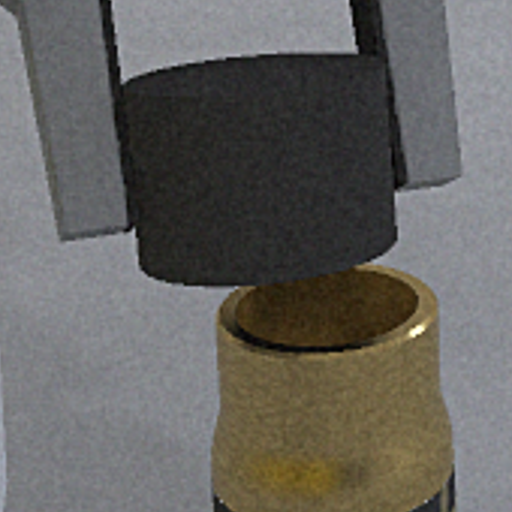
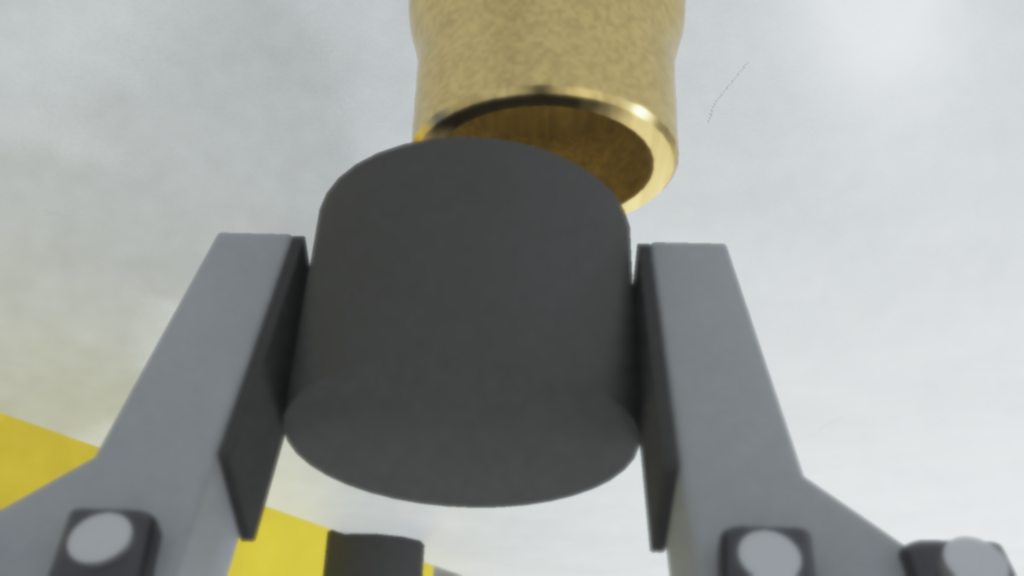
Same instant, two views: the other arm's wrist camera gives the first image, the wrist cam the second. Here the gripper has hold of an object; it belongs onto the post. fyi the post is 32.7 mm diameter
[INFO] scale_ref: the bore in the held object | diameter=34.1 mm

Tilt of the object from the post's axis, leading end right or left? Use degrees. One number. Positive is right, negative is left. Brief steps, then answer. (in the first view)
Leading end at (270, 251)
20 mm back along its center line: (258, 115)
If it were straight, that would be at (263, 120)
The difference has a component of 5.2 px left
At about 7.18 px/mm, that's 5.2 / 7.18 = 0.7 mm
Its rear end leans asin(0.7 / 20) = 2° that way, so its leading end points right
So: 2
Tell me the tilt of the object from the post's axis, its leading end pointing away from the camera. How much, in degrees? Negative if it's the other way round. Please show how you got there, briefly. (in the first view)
Leading end at (270, 251)
20 mm back along its center line: (258, 115)
If it were straight, that would be at (263, 120)
The difference has a component of 7.2 px away from the camera
At about 2.29 px/mm, that's 7.2 / 2.29 = 3.1 mm
Its rear end leans asin(3.1 / 20) = 9° that way, so its leading end points toward the camera
So: -9
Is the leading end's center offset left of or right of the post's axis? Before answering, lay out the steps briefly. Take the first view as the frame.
Leading end at (270, 251), post at (327, 305)
Gap along the axis ≈ 10.0 mm
Pushed straight on, it lands at (273, 314)
Its miss has a component of 54.6 px left
Scale that way ≈ 6.94 px/mm
Offset = 54.6 / 6.94 = 7.9 mm
So: left
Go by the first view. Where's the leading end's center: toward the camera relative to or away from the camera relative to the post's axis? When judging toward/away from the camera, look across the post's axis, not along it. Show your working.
The first view: leading end at (270, 251), post at (327, 305)
The second view: leading end at (474, 240), post at (544, 169)
Let g be the gap along the axis, d the offset away from the first view's camera, and s the offset to the right in the first view
s ≈ -7.9 mm
In the first view it looks 8.3 mm out along the axis: 0.91 g + 0.42 d + 0.01 s = 8.3
In the second view it looks 8.5 mm out along the axis: 0.86 g - 0.5 d + 0.12 s = 8.5
Solving: g = 10.0 mm, d = -1.7 mm
So: toward
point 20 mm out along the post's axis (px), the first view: (322, 178)
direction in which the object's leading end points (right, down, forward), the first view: [0.06, 0.99, 0.12]
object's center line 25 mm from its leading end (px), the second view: (462, 433)
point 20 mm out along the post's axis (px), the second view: (541, 320)
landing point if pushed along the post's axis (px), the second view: (478, 167)
